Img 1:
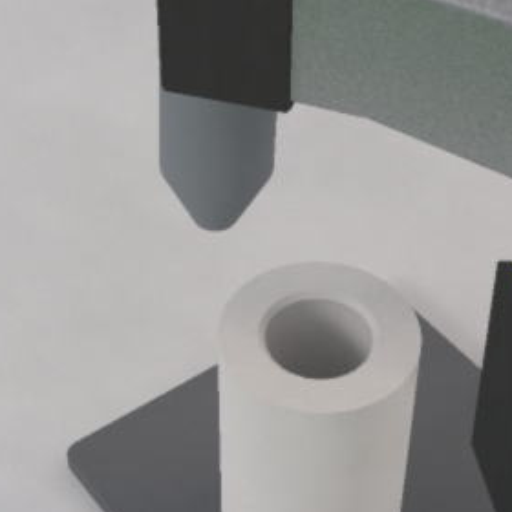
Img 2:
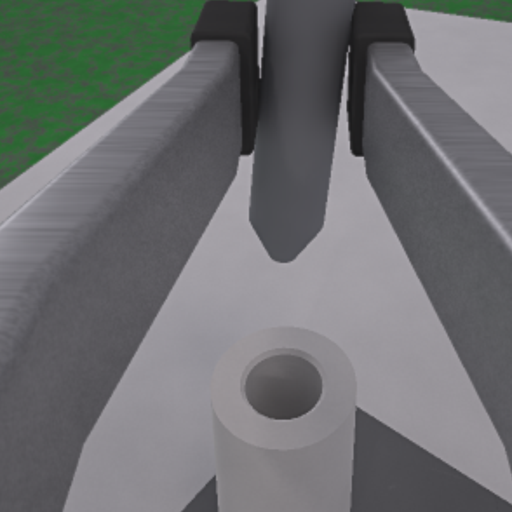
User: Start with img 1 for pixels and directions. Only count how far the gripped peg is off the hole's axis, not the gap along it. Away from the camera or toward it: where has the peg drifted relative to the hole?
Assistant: Away from it

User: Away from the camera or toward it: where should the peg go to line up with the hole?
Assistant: Toward it

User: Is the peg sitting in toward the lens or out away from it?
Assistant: out

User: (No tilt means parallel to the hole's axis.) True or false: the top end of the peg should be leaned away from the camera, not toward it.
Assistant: False

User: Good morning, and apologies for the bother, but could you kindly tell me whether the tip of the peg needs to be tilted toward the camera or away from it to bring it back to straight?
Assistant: Away

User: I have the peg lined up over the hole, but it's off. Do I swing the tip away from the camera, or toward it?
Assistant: Away from the camera.

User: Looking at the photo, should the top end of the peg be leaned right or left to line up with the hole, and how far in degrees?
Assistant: Left, 1.8°

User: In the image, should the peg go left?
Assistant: No

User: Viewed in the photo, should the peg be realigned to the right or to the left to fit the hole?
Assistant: Right
